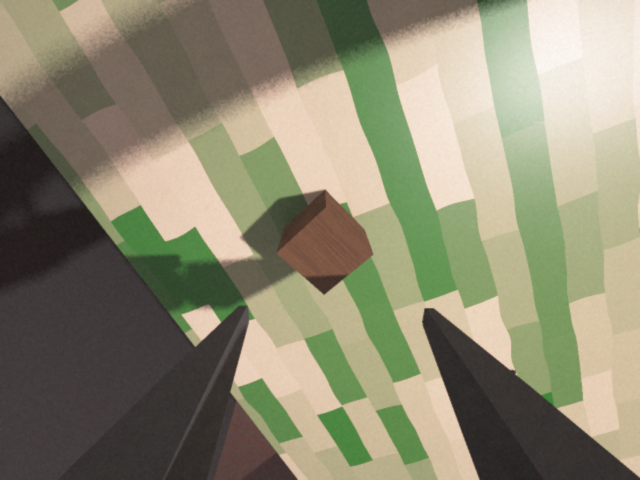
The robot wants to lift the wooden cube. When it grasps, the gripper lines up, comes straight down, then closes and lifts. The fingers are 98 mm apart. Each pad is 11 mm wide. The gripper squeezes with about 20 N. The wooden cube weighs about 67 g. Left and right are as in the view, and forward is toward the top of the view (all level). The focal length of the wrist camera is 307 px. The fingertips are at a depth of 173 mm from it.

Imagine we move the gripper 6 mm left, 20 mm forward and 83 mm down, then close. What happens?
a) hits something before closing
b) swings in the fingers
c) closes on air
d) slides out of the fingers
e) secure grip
e

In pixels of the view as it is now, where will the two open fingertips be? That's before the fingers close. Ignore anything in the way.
(261, 226) and (387, 228)
